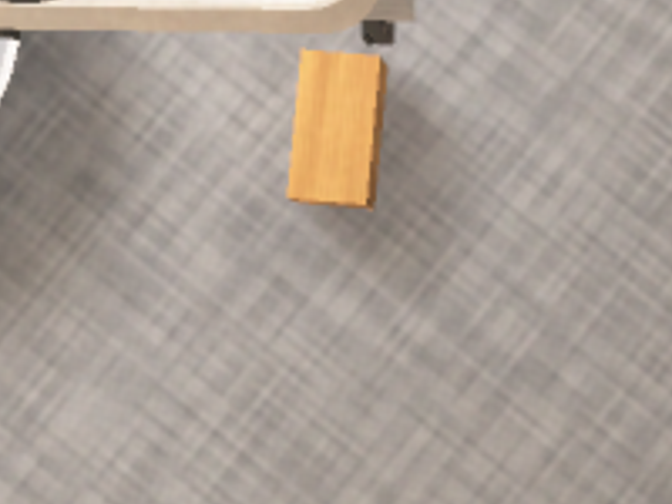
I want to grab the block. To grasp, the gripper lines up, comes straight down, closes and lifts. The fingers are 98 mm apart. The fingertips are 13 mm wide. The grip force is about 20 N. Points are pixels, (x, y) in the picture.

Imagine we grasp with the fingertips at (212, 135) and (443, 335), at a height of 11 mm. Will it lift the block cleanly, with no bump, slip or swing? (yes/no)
no
